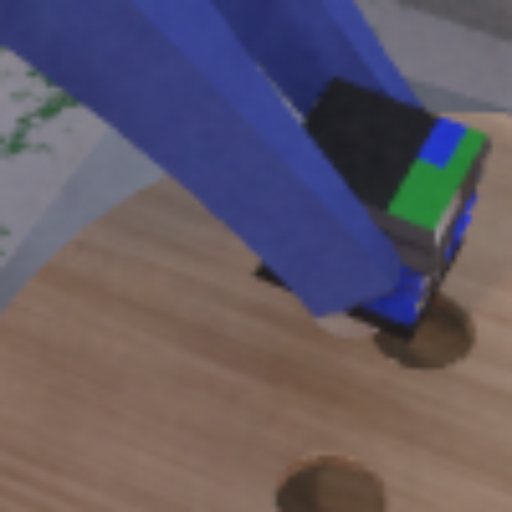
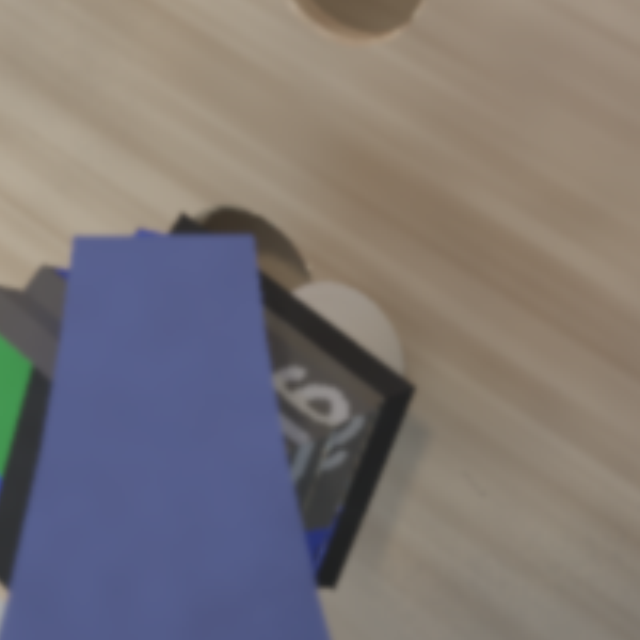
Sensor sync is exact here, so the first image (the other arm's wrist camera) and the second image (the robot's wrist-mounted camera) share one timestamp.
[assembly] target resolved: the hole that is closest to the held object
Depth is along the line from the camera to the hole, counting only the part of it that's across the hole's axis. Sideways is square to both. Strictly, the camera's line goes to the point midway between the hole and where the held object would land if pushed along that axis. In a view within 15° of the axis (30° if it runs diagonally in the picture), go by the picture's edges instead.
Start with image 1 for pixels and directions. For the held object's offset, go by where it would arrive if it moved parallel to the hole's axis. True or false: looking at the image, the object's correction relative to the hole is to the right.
True
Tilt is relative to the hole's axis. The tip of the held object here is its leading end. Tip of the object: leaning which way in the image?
Left
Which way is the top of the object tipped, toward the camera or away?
toward
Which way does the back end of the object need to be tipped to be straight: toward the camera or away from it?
The back end needs to be tipped away from the camera.
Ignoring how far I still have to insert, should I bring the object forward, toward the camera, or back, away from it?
I should bring it forward.
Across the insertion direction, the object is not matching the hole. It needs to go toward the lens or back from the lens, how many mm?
Toward the lens, 2 mm.
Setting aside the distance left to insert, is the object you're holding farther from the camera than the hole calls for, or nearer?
Farther
